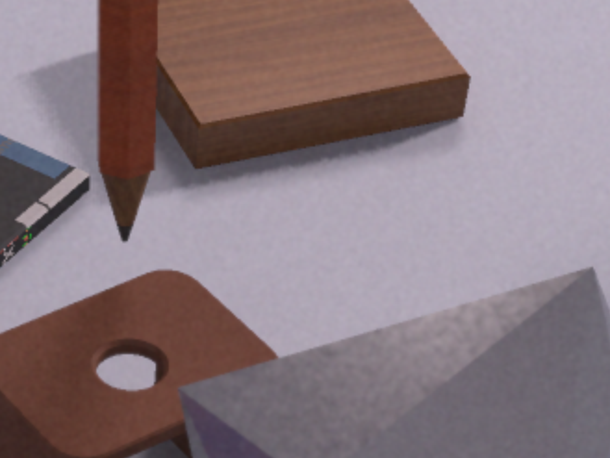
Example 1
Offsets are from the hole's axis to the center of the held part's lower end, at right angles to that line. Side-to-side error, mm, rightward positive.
-2.1 mm

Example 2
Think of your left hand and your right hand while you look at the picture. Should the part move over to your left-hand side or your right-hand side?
It should move over to the right-hand side.

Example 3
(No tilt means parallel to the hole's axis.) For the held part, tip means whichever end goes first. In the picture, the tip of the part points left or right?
right

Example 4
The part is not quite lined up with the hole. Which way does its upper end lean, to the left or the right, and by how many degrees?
To the left, 3°

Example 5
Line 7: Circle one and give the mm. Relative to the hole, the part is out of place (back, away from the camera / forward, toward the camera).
Back, away from the camera, 24.7 mm

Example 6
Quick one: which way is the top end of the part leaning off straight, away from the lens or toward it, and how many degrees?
Away from the lens, 7°

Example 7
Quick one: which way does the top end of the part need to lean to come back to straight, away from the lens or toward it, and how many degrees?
Toward the lens, 7°
